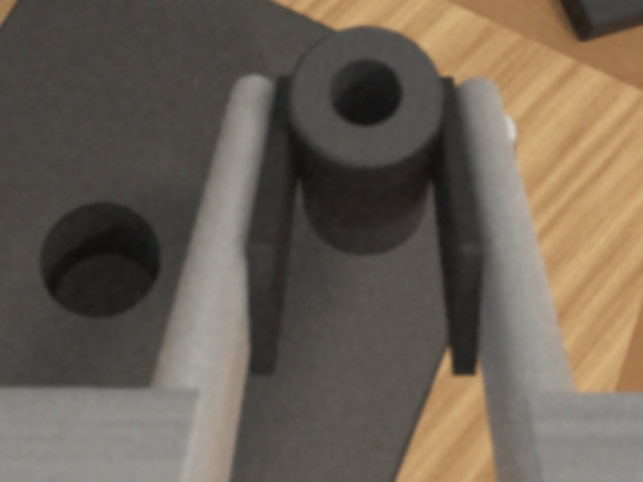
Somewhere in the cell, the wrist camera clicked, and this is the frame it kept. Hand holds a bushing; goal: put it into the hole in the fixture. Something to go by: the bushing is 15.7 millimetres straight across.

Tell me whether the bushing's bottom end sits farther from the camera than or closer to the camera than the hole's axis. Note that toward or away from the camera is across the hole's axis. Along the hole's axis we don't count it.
Farther
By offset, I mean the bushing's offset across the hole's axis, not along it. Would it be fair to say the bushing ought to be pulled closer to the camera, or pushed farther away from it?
pulled
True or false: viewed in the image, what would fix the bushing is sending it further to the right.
False
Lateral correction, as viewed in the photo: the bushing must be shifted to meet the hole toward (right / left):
Left
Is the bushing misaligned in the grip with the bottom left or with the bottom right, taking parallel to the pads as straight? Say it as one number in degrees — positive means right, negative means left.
0
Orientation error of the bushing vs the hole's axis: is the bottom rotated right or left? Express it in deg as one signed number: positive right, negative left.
10
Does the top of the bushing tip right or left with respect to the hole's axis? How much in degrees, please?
Left, 10°
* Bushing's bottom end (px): (364, 195)
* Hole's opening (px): (100, 259)
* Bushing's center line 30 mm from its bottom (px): (365, 98)
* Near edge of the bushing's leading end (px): (354, 255)
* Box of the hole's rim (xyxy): [39, 202, 160, 318]
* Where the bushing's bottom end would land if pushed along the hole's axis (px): (337, 246)
